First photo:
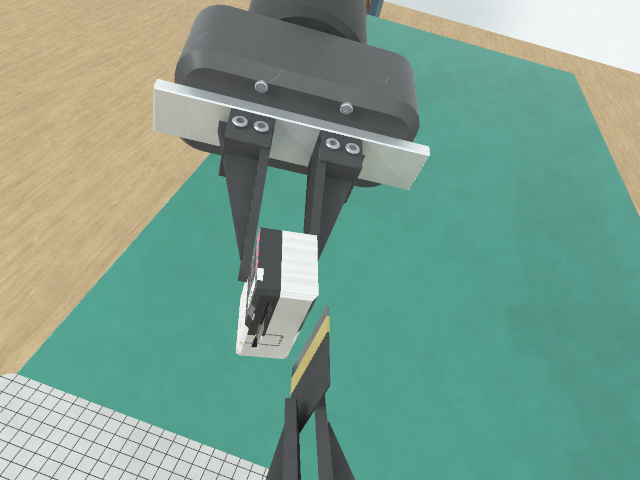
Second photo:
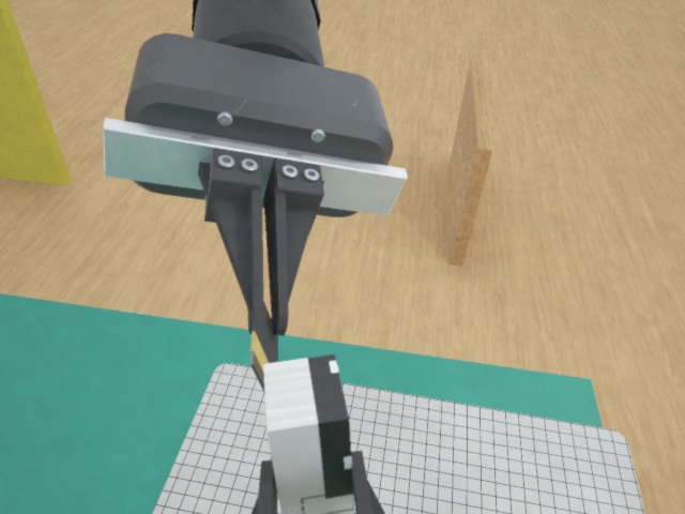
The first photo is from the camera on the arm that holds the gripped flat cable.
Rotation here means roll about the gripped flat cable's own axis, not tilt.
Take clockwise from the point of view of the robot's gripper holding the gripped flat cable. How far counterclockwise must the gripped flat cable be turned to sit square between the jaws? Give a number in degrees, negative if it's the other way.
25
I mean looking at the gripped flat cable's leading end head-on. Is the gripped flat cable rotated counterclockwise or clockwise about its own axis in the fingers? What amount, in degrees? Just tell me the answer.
Counterclockwise, 25 degrees
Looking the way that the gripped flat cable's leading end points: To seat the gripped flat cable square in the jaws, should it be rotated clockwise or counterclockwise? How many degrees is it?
Counterclockwise, 25 degrees
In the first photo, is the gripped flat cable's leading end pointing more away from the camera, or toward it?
Away
